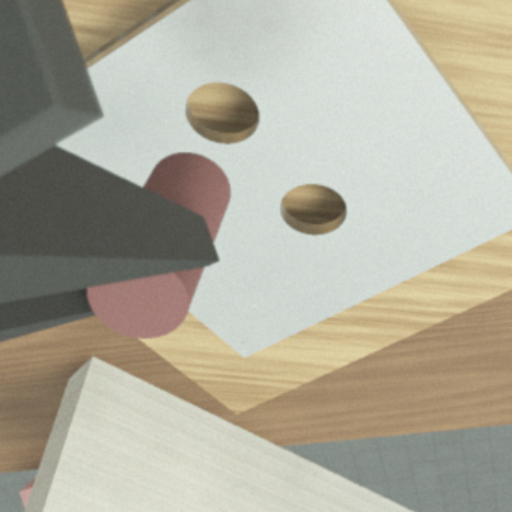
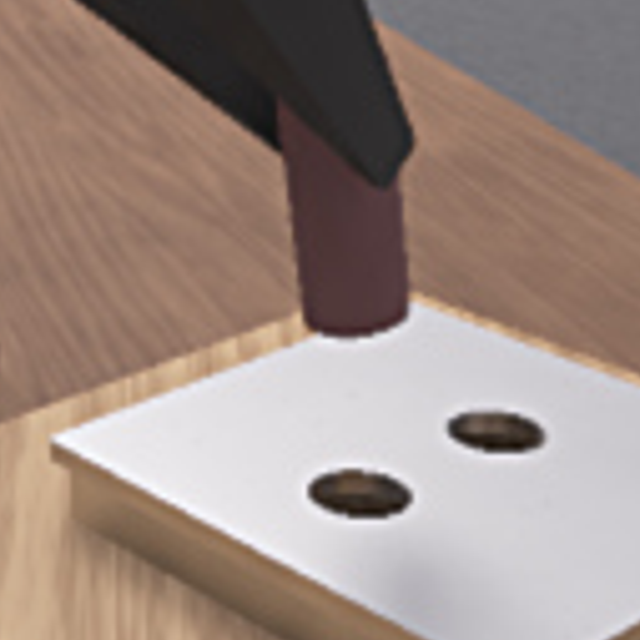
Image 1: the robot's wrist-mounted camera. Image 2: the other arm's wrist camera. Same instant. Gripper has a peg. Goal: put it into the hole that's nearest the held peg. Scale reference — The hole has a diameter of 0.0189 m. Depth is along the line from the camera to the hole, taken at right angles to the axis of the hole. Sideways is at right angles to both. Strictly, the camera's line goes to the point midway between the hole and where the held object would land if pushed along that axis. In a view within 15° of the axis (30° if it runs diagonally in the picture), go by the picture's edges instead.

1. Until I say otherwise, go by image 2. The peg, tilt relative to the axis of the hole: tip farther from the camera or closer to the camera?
Farther

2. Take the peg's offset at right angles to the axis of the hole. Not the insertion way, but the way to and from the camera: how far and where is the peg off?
2.9 mm too close to the camera

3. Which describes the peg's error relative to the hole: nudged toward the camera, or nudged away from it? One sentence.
It's nudged toward the camera.

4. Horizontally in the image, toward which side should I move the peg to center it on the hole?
The right.

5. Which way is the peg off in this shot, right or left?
It's off to the left.

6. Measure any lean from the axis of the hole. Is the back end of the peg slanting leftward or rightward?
It slants leftward.

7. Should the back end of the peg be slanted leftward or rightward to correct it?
It should be slanted rightward.

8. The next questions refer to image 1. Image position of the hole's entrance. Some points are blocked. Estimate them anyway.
(222, 114)

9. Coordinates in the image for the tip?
(190, 188)

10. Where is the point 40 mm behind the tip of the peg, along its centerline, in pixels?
(142, 289)

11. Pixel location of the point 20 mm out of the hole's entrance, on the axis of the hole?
(211, 160)

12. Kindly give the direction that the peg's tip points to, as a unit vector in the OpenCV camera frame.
[-0.01, -0.51, 0.86]

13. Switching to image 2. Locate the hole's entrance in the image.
(359, 493)

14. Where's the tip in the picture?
(357, 313)

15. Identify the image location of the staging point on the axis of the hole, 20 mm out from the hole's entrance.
(369, 392)

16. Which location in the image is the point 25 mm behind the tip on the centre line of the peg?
(342, 175)

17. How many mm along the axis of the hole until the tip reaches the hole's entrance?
35.7 mm

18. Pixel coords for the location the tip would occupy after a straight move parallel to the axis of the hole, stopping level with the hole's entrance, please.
(339, 499)

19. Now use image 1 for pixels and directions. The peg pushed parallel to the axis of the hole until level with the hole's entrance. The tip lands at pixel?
(213, 100)

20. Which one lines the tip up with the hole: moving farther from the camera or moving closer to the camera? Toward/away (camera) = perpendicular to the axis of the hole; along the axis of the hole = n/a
Farther

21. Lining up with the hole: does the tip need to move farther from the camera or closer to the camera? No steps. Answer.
Farther

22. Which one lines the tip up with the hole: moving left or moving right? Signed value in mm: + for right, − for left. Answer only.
3.0

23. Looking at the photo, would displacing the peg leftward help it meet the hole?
No

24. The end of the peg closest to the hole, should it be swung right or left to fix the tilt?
It should be swung left.

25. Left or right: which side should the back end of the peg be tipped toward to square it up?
Right
